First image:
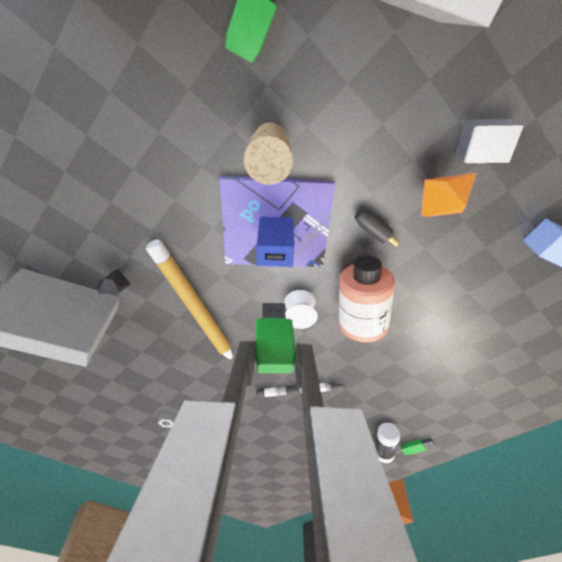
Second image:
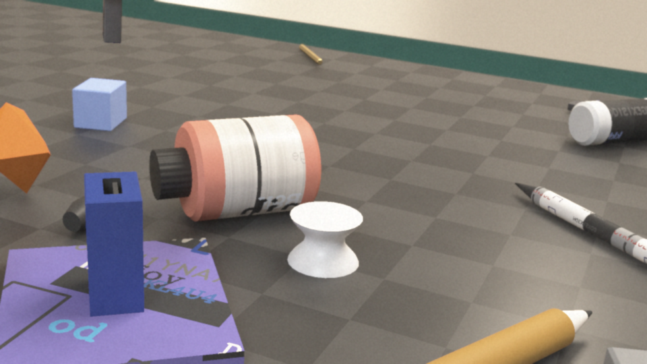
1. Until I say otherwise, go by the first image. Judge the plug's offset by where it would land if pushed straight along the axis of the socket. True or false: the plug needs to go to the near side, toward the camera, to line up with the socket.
True
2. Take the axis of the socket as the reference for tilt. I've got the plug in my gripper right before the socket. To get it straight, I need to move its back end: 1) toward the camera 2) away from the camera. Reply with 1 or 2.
1
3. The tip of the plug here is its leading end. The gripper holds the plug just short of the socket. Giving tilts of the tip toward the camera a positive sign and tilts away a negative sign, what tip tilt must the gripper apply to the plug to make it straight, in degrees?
-3°
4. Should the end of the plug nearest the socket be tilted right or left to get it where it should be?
right
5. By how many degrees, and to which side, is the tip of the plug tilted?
3° to the left
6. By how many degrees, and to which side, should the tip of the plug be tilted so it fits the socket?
3° to the right
